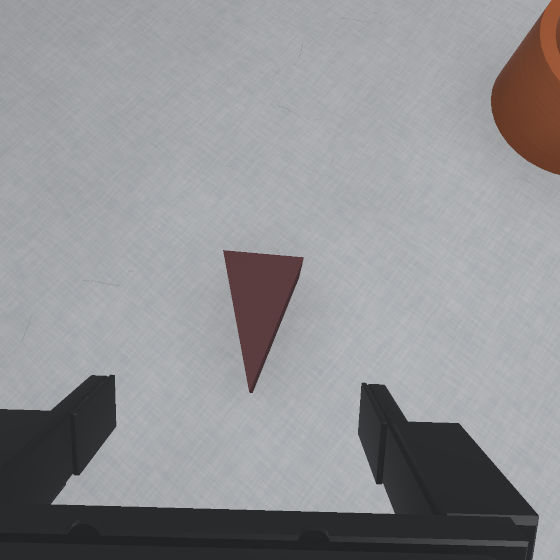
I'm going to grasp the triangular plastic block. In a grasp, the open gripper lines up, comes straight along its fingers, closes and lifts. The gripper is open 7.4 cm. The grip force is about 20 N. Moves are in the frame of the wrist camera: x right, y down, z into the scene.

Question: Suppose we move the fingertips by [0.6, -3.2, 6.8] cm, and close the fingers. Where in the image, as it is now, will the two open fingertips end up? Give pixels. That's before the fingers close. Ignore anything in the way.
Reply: [186, 289] and [343, 294]

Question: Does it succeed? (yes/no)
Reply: yes

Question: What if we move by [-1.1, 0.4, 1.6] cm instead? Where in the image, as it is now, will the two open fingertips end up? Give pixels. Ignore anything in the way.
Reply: [104, 397] and [319, 403]

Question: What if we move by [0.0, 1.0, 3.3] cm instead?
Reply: [150, 400] and [342, 406]
